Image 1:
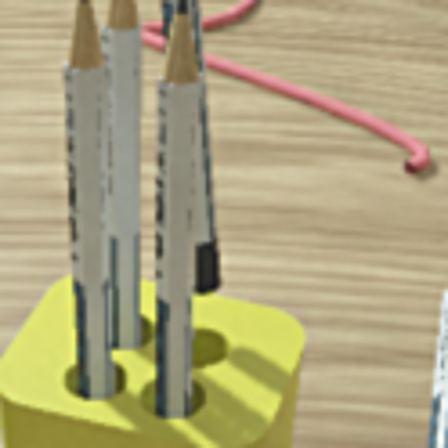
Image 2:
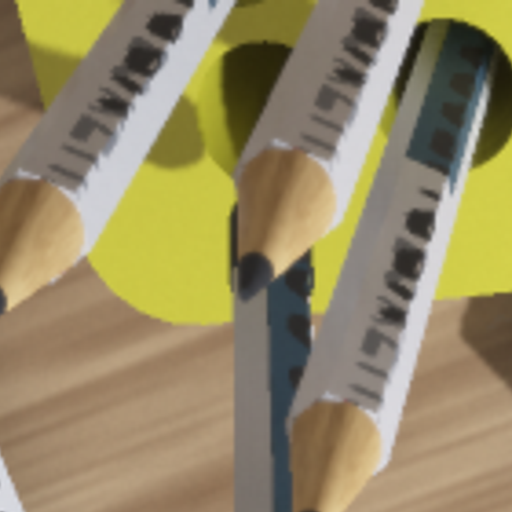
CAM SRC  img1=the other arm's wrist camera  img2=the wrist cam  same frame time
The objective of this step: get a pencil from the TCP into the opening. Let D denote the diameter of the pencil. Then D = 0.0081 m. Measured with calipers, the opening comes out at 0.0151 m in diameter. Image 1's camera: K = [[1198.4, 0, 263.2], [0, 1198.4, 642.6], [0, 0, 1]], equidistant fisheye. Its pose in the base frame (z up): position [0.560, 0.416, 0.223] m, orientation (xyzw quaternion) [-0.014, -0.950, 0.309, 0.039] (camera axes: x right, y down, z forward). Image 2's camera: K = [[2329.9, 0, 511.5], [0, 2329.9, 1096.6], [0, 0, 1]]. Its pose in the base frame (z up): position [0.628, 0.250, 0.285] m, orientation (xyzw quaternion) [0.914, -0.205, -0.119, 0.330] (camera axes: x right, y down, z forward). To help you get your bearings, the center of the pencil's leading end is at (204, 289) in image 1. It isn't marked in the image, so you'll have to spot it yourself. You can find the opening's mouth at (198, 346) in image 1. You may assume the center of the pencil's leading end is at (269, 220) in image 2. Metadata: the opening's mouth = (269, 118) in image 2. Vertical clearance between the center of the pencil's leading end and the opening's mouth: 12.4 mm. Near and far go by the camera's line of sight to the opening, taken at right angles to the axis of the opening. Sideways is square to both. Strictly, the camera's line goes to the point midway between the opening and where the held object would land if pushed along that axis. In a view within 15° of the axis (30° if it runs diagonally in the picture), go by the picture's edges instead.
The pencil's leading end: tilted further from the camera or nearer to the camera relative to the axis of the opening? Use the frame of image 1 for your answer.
Nearer
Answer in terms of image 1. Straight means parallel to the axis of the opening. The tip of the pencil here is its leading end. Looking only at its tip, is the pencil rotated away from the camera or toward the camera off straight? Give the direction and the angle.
Toward the camera, 9°
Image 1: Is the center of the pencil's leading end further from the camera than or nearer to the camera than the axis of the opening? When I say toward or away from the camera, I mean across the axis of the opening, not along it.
Further
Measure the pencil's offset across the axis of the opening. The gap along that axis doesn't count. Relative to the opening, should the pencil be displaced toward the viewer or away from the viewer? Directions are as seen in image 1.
Toward the viewer
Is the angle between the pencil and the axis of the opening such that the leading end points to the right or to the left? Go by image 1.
Right
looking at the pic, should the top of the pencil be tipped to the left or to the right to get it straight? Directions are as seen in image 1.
right
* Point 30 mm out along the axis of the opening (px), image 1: (202, 241)
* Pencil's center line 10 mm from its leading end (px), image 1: (201, 251)
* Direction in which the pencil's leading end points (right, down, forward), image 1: [0.05, 0.71, 0.70]
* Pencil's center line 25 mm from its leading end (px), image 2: (273, 346)
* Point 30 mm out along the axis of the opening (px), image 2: (216, 227)
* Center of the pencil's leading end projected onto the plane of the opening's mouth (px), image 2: (289, 175)
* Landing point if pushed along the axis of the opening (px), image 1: (202, 331)
